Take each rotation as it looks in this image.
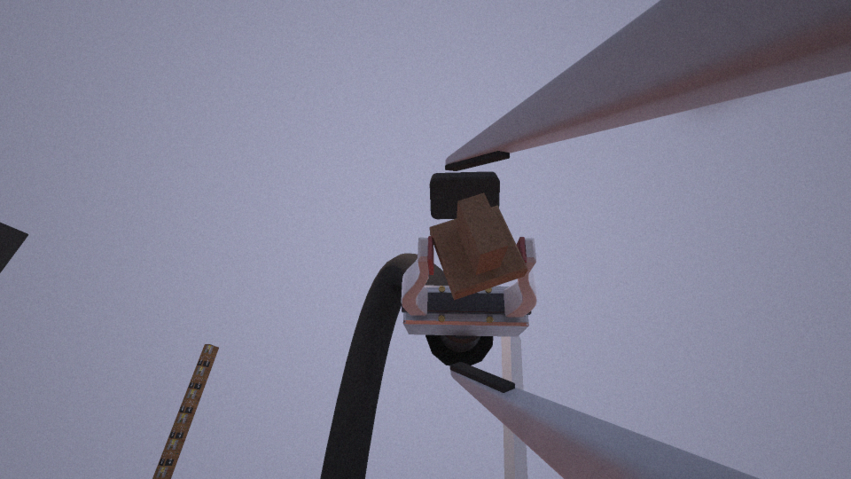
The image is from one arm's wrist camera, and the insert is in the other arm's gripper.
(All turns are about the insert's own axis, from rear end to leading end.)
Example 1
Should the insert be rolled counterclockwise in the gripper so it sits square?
No

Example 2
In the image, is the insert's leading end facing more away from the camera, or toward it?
Toward
